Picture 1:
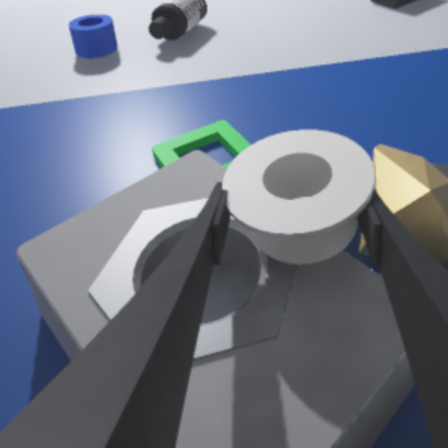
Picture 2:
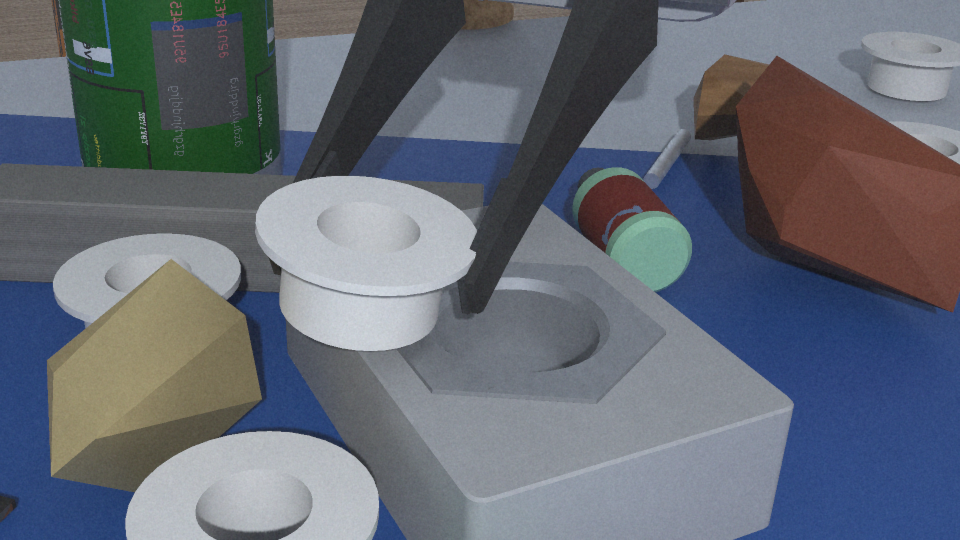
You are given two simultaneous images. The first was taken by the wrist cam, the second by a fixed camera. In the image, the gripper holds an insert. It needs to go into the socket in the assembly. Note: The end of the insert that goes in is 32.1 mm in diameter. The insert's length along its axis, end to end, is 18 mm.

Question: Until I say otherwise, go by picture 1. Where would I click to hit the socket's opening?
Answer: (201, 264)
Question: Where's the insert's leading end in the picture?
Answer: (304, 220)
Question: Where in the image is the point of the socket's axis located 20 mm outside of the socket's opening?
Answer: (194, 213)
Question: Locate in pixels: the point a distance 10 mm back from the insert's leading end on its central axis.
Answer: (300, 195)
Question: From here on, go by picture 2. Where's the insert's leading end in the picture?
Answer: (359, 304)
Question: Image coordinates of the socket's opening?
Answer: (517, 321)
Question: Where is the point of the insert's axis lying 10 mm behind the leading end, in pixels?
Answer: (364, 262)
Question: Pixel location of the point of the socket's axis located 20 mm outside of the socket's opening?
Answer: (523, 234)
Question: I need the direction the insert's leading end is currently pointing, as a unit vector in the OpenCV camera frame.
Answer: [-0.16, 0.85, 0.50]
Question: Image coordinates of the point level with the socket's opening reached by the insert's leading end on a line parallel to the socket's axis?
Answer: (359, 322)
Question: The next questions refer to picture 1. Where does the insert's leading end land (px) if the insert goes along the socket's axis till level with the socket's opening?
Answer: (304, 230)
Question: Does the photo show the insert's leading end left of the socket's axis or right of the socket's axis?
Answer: Right
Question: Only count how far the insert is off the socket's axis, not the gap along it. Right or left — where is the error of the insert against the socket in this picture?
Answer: Right
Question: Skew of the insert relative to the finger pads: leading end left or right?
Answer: Right
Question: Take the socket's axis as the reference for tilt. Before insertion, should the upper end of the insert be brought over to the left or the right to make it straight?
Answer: right
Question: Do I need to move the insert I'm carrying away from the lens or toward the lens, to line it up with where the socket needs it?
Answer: I need to move it toward the lens.
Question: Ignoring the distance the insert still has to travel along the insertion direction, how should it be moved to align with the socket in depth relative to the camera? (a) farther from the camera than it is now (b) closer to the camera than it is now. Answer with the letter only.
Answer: b
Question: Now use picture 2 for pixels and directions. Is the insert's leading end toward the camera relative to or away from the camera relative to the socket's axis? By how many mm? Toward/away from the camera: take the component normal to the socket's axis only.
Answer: 2 mm toward
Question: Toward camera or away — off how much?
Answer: 2 mm toward the camera.
